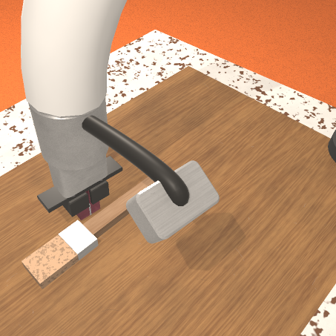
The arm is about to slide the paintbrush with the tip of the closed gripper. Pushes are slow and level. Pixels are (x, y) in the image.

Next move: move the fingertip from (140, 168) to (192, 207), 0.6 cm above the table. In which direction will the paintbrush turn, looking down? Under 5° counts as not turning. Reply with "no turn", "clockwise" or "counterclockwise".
clockwise

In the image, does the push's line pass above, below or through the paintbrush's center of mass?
Above it

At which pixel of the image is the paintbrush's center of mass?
(95, 227)

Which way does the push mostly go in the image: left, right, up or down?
right
